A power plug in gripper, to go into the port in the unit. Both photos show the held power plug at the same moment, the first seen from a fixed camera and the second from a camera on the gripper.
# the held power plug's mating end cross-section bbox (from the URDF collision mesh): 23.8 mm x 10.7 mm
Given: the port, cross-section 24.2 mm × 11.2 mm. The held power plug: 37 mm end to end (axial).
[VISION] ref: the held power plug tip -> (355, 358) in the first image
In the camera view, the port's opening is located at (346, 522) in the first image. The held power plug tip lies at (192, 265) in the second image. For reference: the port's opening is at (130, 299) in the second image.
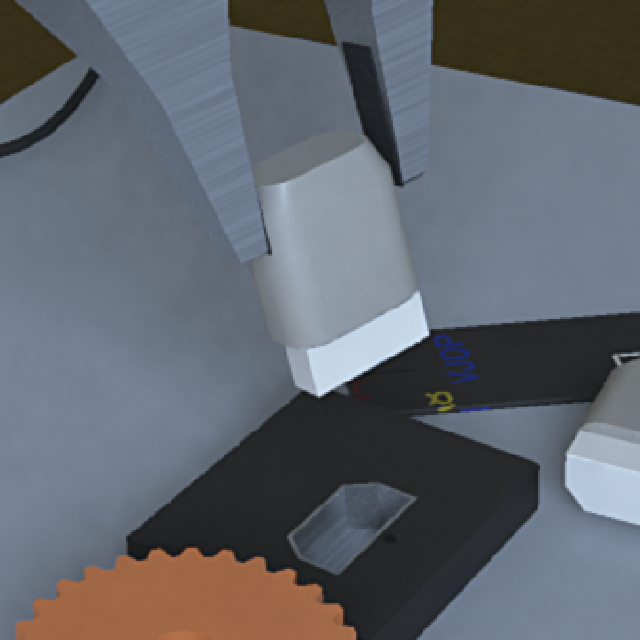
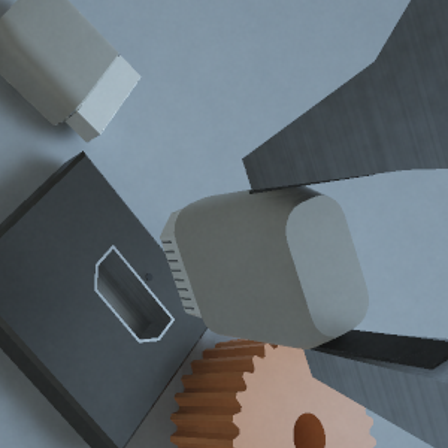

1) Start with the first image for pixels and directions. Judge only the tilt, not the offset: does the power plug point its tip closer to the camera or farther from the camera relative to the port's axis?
Closer

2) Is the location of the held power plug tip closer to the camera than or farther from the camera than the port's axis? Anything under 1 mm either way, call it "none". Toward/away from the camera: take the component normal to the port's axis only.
Farther

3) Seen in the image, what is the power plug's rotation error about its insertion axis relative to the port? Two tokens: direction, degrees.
clockwise 20.0

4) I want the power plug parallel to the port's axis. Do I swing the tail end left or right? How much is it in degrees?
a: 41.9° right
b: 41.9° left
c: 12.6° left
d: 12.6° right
d

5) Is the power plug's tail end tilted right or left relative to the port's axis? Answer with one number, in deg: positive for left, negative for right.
12.6
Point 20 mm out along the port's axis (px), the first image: (345, 421)
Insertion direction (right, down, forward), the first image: [0.05, 0.94, 0.35]
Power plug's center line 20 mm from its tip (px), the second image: (256, 265)
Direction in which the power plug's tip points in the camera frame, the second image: [-0.37, 0.02, 0.93]
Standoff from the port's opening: 2.88 cm
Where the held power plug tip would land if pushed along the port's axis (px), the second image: (114, 286)
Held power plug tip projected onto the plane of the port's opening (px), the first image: (357, 504)
